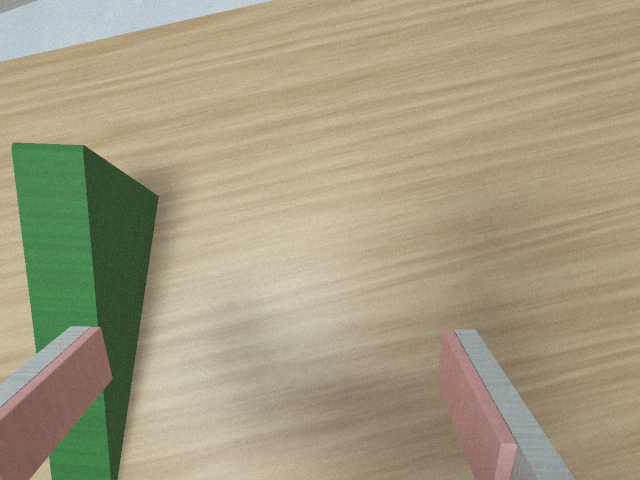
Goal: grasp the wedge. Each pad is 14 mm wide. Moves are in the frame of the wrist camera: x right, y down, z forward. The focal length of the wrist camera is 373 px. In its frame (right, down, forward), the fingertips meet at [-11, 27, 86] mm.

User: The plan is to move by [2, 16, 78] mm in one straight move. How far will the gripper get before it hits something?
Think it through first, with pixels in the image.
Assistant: Path of the gripper's tip: [271, 354] to [299, 335]
Height above the table: 61 mm to -18 mm
After 59 mm, a finger hits the table at [180, 352].
Answer: About 59 mm

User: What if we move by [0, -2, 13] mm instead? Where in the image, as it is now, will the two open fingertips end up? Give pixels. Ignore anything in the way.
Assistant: [134, 332] and [423, 334]

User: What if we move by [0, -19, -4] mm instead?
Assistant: [96, 274] and [445, 276]
